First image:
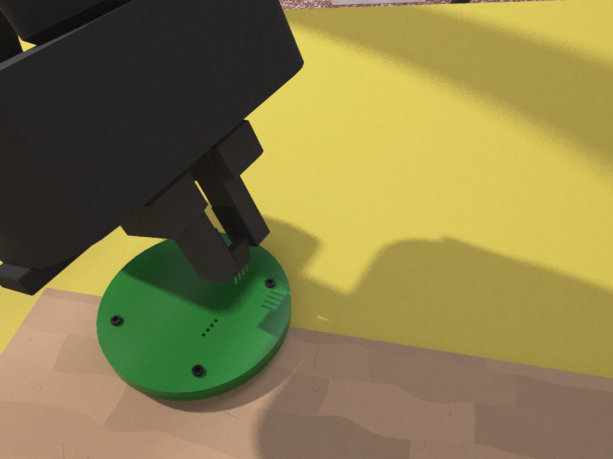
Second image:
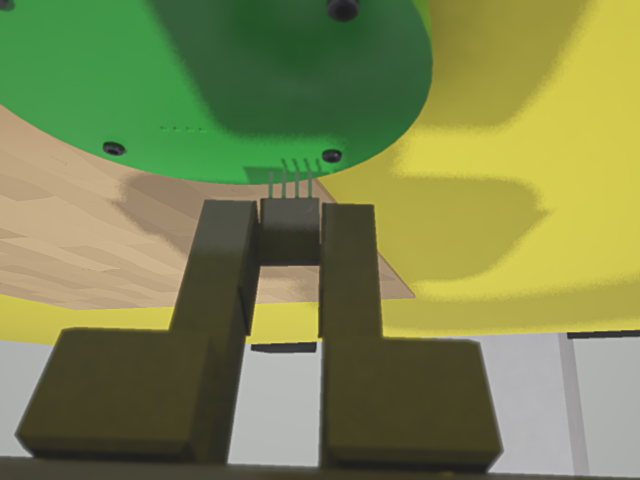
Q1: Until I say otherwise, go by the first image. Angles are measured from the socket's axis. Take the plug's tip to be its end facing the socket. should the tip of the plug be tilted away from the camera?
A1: yes
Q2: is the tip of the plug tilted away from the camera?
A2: no
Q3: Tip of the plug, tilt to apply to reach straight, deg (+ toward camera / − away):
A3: -3.7°
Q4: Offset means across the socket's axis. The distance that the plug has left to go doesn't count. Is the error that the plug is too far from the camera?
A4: Yes
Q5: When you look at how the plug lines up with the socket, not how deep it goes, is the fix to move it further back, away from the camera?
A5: No
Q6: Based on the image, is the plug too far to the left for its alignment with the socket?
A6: No
